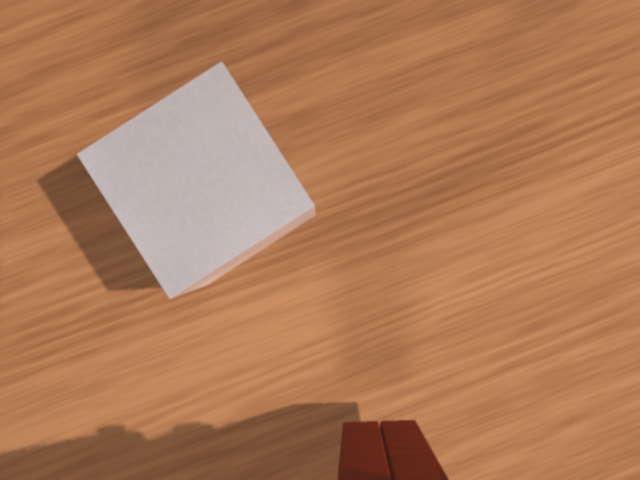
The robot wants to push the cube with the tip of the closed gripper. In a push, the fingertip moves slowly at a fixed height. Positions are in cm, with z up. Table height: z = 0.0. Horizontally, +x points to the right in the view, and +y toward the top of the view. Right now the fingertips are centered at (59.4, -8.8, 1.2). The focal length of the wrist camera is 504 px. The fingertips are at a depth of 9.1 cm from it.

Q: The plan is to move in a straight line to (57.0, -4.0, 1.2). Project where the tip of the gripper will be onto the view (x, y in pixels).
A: (244, 182)

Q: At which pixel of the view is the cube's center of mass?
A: (213, 189)

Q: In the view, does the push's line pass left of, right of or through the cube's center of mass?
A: Right of it

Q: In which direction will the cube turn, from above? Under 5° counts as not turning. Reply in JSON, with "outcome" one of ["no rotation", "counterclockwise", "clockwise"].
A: {"outcome": "counterclockwise"}
